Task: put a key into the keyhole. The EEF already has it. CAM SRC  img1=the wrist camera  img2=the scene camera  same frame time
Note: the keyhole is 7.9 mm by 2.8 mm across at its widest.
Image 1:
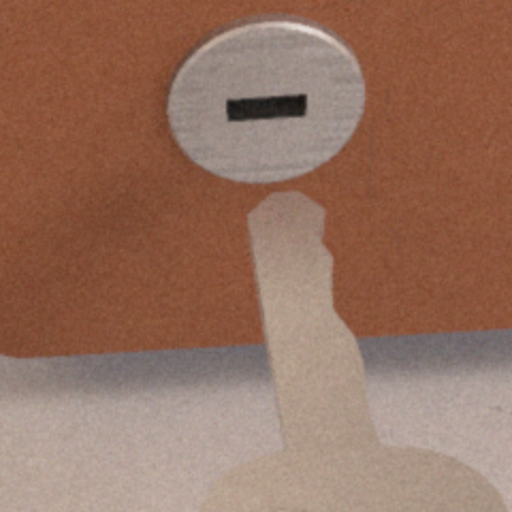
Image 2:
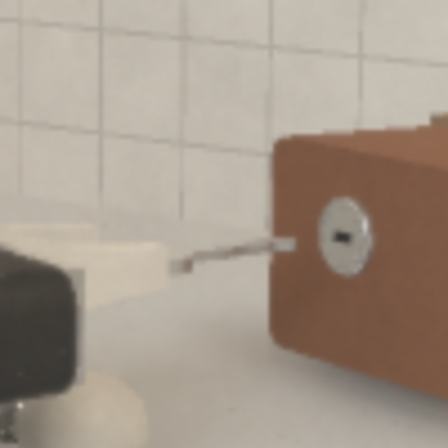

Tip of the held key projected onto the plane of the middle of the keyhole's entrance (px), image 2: (342, 237)
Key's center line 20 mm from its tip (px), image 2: (224, 250)
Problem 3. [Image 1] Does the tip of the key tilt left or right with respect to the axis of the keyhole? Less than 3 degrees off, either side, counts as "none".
none
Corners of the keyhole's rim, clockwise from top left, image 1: (226, 99), (306, 93), (306, 116), (226, 122)
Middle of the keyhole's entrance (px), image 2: (342, 237)
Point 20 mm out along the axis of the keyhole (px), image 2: (276, 244)
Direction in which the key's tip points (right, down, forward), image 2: [0.70, -0.10, 0.71]
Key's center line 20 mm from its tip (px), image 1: (314, 350)
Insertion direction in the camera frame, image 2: [0.70, -0.10, 0.71]
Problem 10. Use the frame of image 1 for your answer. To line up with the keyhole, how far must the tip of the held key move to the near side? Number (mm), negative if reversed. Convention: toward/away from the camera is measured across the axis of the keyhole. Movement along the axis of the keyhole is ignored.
0
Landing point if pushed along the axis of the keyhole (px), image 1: (266, 107)
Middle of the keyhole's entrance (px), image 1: (266, 107)
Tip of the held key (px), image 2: (293, 242)
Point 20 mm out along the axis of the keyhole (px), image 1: (291, 235)
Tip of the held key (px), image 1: (285, 202)
